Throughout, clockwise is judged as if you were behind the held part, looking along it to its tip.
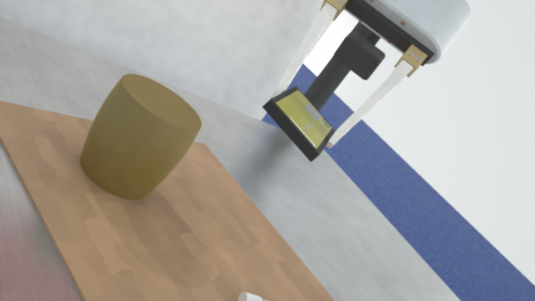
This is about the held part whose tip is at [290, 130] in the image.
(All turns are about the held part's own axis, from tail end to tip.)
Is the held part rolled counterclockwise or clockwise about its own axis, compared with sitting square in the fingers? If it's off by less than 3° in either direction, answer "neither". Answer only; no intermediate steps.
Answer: counterclockwise
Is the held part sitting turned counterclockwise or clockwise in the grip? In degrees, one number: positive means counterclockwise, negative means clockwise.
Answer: +11
